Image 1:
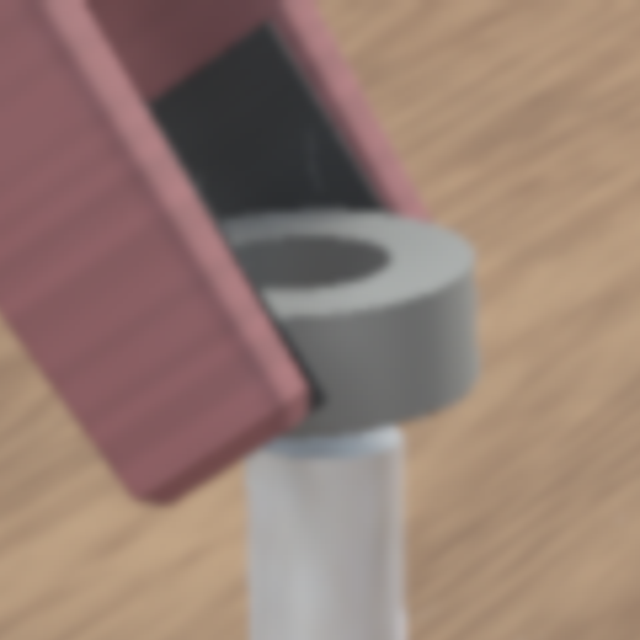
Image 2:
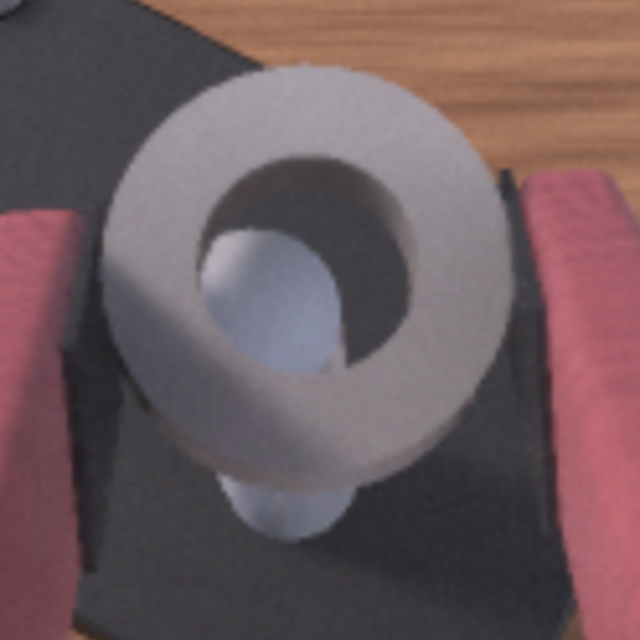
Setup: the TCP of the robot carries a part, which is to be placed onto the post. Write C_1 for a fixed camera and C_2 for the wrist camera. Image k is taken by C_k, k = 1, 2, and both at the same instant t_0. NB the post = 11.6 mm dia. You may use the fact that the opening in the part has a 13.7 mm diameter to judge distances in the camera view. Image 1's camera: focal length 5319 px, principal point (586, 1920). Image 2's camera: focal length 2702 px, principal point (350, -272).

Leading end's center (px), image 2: (305, 293)
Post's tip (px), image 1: (323, 437)
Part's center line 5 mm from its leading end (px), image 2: (307, 276)

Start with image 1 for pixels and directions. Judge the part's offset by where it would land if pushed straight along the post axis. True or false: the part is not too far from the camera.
True

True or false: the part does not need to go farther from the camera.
False

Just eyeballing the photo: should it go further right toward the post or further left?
It should go further right.
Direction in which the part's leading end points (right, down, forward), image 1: [0.03, 0.83, 0.55]

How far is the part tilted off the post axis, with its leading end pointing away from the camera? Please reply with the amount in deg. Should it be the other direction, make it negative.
2

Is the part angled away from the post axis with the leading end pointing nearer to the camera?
No
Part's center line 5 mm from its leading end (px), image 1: (301, 316)

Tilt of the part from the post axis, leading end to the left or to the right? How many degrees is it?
2° right

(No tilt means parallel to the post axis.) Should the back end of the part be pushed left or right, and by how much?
Right, 2°
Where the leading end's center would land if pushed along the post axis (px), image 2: (308, 310)
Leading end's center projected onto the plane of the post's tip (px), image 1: (307, 450)
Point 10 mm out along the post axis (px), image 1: (321, 300)
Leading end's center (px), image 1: (305, 384)
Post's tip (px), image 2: (252, 314)

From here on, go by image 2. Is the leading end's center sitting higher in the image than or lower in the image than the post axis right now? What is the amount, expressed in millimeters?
0.3 mm higher
